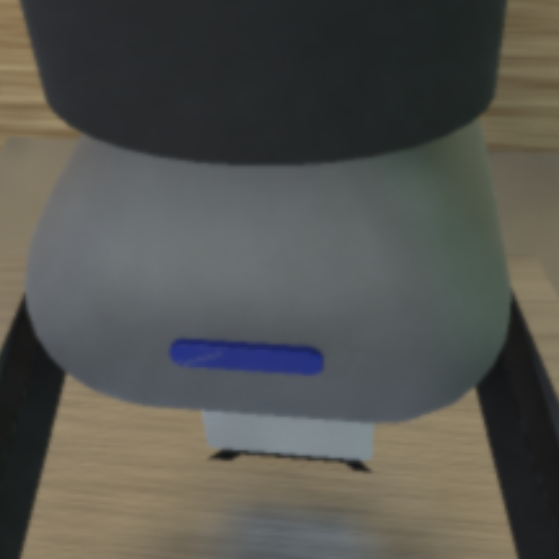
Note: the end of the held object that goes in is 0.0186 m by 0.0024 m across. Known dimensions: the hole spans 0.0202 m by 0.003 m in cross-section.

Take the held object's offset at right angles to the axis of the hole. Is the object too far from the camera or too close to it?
Too close to the camera, by 3 mm.
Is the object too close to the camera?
Yes.
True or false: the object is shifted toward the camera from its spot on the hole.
True
